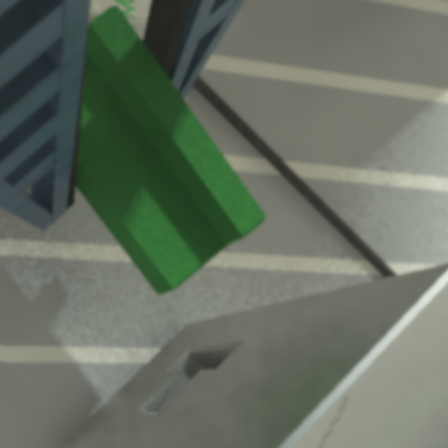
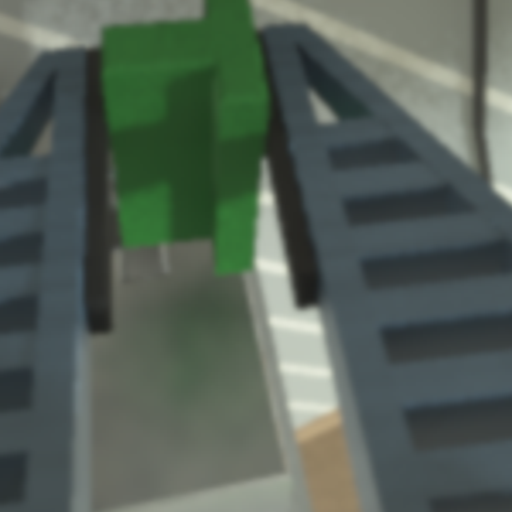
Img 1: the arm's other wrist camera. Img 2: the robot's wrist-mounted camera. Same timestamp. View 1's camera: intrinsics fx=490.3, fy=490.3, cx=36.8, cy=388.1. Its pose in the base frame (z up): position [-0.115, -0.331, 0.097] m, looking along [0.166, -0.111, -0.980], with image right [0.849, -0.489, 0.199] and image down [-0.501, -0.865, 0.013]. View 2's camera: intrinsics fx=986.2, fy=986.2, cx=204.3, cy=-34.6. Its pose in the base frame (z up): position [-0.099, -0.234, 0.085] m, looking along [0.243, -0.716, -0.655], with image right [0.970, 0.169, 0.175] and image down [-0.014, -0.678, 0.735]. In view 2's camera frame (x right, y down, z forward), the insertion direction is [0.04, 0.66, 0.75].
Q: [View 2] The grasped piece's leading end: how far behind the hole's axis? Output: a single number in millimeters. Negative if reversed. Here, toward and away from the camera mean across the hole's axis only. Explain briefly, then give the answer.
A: View 2: tip at (184, 221), hole at (98, 227)
View 1: tip at (203, 263), hole at (180, 378)
Let g be the gap along the axis, d the offset away from view 2's camera, and s the offset to the right in view 2
s ≈ 10.3 mm
In view 2 it looks -2.2 mm out along the axis: 0.46 g + 0.88 d - 0.07 s = -2.2
In view 1 it looks 11.1 mm out along the axis: 0.95 g + 0.28 d + 0.13 s = 11.1
Solving: g = 12.7 mm, d = -8.3 mm
Final answer: -8.3
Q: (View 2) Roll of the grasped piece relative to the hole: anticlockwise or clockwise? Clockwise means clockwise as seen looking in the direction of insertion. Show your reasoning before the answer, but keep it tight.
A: Across its tip, its midline runs from (126, 226) to (241, 216)
Matched to the hole, that would run from (127, 230) to (240, 212)
So it's rolled about 4° clockwise
Final answer: clockwise
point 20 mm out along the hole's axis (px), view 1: (101, 283)
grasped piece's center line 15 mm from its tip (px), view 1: (140, 178)
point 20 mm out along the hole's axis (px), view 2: (77, 146)
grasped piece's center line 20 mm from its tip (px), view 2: (181, 123)
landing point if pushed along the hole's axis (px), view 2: (190, 268)
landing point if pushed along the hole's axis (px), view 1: (255, 329)
